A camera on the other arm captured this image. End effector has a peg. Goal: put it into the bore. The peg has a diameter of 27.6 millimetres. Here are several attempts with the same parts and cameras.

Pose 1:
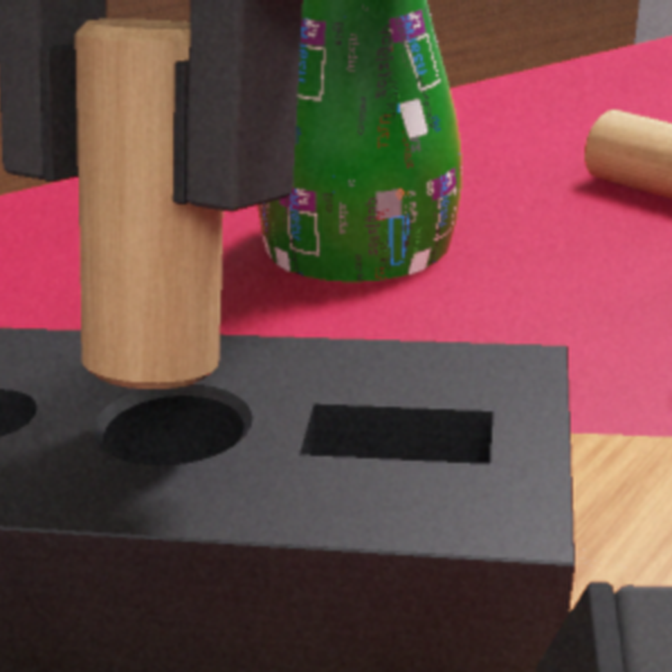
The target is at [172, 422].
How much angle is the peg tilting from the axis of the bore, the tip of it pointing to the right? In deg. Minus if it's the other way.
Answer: -7
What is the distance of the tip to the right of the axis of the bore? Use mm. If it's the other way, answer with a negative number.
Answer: -3
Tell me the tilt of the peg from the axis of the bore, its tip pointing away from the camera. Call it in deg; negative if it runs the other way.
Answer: -9
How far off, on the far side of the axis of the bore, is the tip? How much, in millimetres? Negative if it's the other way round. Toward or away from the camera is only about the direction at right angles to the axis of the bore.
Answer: -5
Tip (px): [150, 369]
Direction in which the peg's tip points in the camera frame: [-0.04, 0.89, 0.45]

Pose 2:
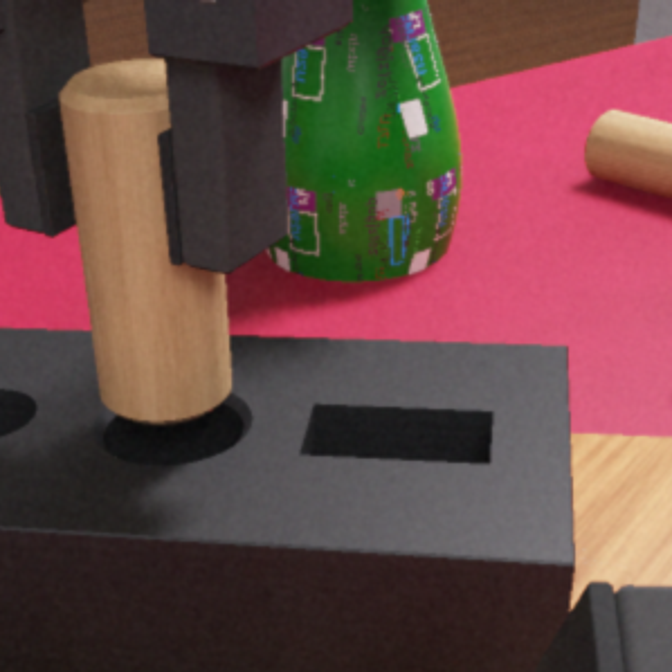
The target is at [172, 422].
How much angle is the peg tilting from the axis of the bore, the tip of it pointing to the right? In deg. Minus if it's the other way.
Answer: 0
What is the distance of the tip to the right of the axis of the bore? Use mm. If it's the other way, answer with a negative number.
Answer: -1
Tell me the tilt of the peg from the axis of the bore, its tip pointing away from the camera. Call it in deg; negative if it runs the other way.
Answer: 0
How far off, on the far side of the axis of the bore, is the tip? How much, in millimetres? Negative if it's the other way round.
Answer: -1
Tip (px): [166, 395]
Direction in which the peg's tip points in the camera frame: [0.05, 0.80, 0.60]

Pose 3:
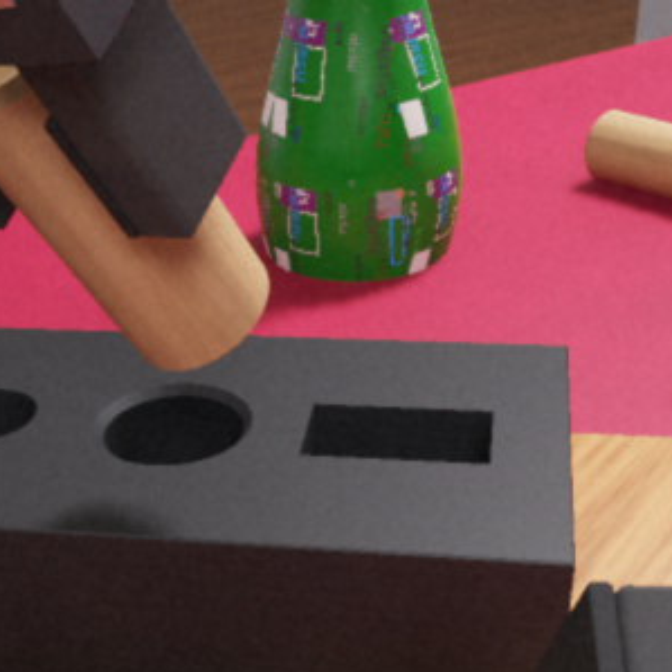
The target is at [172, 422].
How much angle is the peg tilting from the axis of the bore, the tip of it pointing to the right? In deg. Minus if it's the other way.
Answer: 25
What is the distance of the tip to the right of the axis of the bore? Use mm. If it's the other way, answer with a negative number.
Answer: 9
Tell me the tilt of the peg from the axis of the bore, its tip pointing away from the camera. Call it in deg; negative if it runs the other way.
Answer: 19
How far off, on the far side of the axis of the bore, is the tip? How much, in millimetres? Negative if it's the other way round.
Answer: -21
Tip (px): [205, 315]
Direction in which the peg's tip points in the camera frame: [0.44, 0.47, 0.76]

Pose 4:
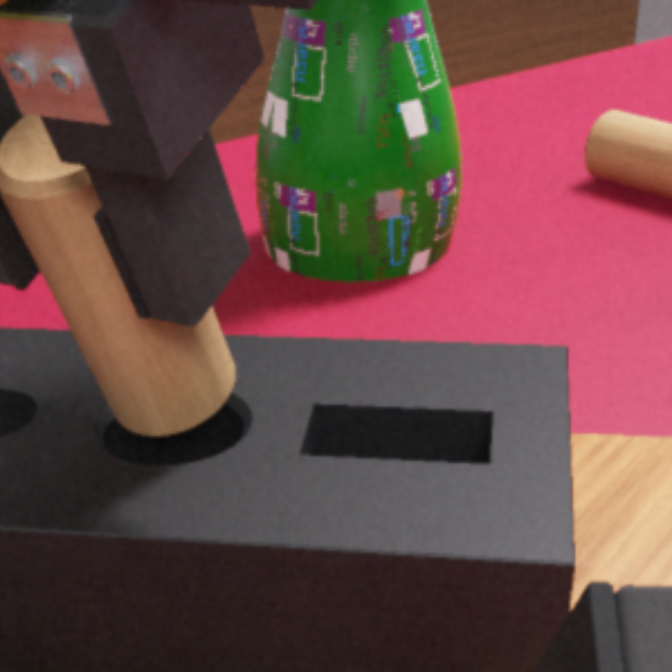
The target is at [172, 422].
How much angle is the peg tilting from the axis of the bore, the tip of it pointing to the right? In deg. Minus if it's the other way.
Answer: 13
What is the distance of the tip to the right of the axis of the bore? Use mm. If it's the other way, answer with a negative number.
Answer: 1
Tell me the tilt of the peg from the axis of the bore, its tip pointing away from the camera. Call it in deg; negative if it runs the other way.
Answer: 15
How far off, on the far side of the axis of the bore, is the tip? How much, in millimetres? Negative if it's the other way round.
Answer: 2
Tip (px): [175, 392]
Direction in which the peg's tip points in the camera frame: [0.26, 0.58, 0.77]

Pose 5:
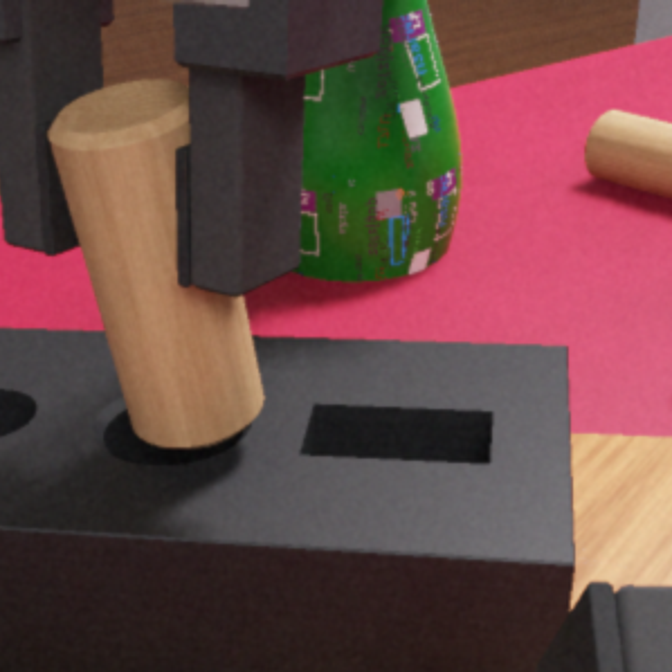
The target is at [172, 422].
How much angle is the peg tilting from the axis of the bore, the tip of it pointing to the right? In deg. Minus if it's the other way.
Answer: 7
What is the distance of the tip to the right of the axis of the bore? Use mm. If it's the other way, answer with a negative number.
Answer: 6
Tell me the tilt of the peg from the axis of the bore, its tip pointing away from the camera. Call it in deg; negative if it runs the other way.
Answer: 2
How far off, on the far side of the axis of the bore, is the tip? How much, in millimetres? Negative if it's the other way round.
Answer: -9
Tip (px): [199, 416]
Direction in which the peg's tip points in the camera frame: [0.18, 0.76, 0.62]

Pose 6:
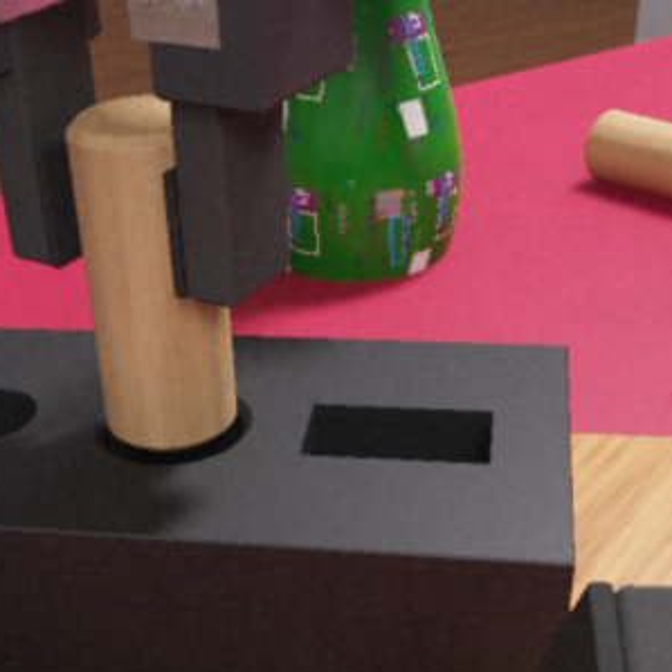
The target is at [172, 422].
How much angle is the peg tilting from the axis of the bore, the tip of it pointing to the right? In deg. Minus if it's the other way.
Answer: 0
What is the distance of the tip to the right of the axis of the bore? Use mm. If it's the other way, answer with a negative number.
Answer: 0
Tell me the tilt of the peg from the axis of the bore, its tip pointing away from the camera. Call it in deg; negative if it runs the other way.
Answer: 0
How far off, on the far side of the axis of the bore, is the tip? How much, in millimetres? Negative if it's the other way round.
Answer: 0
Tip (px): [172, 421]
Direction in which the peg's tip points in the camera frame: [0.06, 0.80, 0.60]

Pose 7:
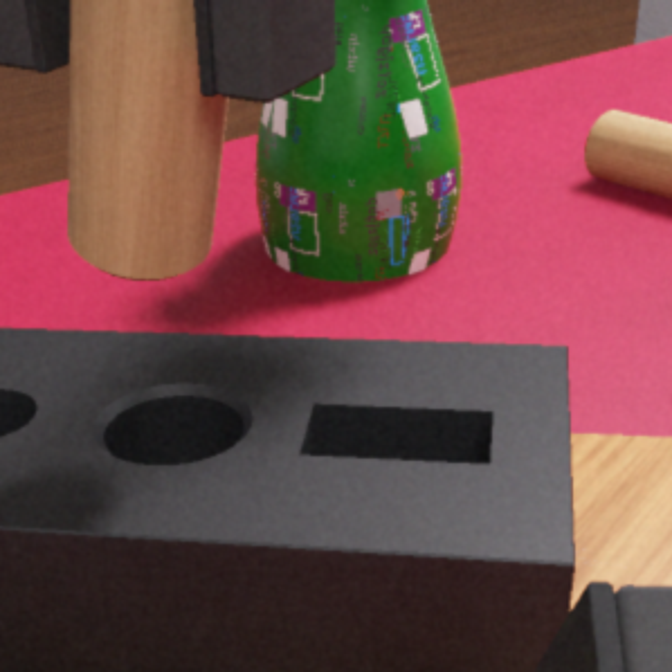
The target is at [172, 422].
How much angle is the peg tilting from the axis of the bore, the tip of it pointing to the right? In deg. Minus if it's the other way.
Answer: -9
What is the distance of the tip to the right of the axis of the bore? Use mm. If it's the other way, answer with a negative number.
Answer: -3
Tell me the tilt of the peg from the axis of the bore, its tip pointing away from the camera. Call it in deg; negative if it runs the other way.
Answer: 13
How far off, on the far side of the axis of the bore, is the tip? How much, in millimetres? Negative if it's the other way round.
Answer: -3
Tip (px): [139, 243]
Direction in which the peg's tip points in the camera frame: [-0.12, 0.66, 0.75]

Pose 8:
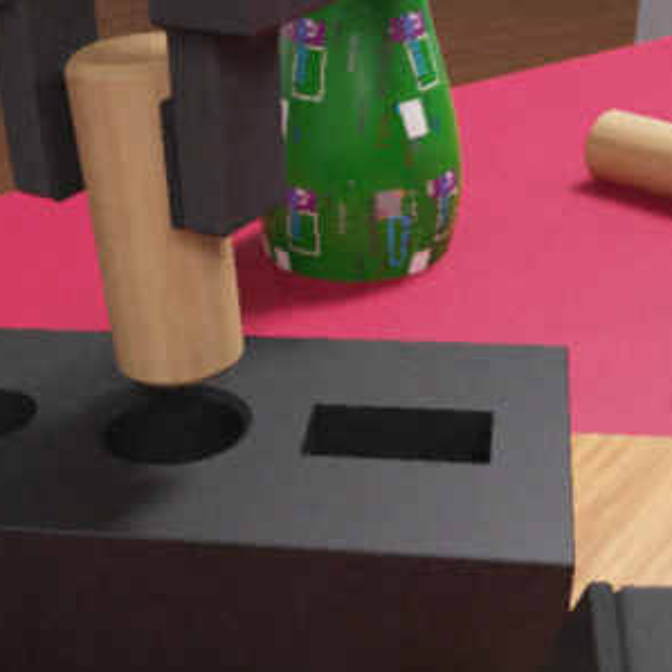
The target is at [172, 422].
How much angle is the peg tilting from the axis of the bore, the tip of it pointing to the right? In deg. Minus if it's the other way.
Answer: 2
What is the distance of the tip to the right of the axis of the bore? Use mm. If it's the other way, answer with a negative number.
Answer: 3
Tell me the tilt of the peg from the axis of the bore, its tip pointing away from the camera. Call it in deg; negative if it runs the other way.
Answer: -2
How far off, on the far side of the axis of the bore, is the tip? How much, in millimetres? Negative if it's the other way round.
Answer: 11
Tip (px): [181, 361]
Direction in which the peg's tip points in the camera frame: [0.10, 0.81, 0.57]
